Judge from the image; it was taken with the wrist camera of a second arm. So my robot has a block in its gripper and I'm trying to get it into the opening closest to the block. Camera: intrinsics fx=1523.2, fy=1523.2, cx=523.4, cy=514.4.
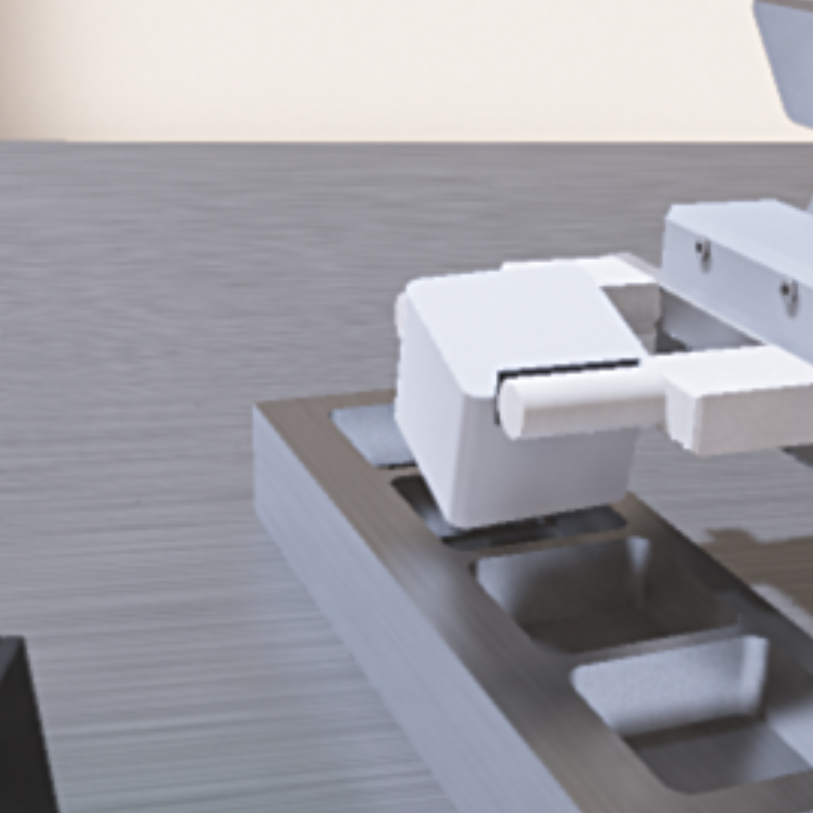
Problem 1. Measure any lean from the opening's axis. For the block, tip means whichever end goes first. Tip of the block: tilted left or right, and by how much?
Left by 5°

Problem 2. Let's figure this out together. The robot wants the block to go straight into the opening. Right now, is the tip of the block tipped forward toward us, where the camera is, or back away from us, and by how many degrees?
Back away from us, 18 degrees.
